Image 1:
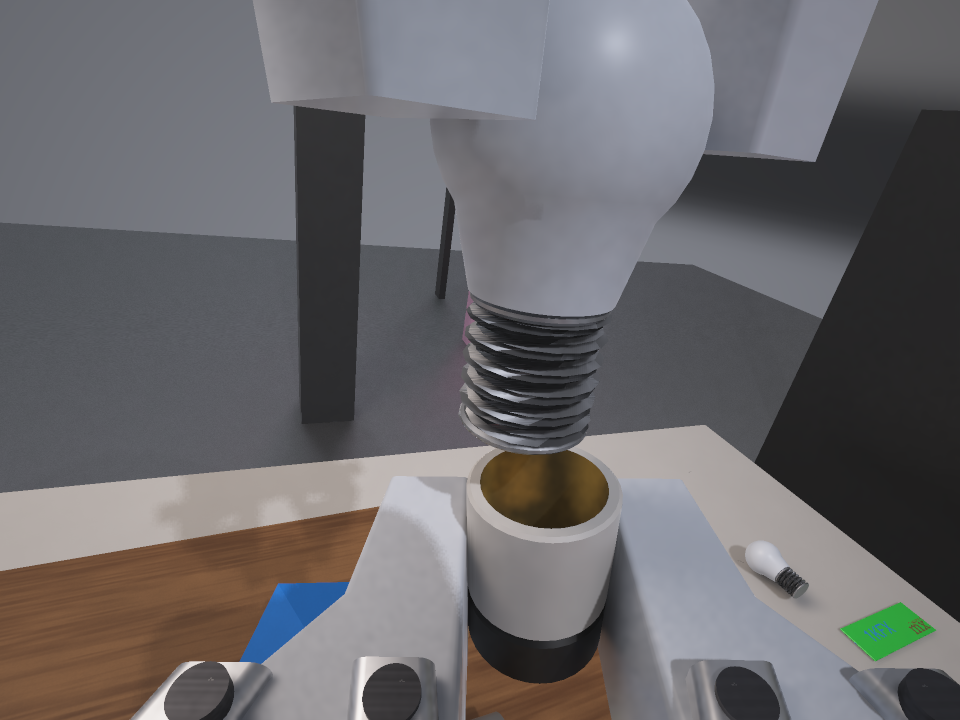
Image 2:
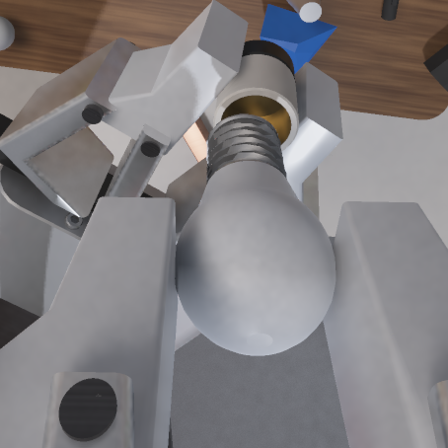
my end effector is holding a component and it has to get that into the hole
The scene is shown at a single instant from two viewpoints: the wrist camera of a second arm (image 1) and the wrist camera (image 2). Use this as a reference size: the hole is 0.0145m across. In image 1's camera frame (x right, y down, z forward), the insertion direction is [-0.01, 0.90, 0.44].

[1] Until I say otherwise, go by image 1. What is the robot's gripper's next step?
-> Tilt the component's tail end 5 deg left and 3 deg toward the camera, pivoting on its leading end. Move the component 2.7 mm right. Then push it straight in.
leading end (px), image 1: [522, 421]
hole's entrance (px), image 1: [543, 482]
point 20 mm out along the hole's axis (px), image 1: [556, 315]
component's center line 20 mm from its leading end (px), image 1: [550, 228]
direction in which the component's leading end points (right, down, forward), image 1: [-0.09, 0.91, 0.40]
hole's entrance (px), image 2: [255, 125]
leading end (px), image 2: [243, 142]
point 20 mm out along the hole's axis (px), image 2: [252, 192]
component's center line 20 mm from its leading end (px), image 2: [249, 220]
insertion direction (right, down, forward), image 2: [0.11, -0.53, 0.84]
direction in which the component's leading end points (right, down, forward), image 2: [0.02, -0.54, 0.84]
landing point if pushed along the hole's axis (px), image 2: [244, 118]
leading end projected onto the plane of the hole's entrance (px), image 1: [519, 481]
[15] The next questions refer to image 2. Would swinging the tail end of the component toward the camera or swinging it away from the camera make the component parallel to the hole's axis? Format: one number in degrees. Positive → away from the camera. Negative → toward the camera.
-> -1
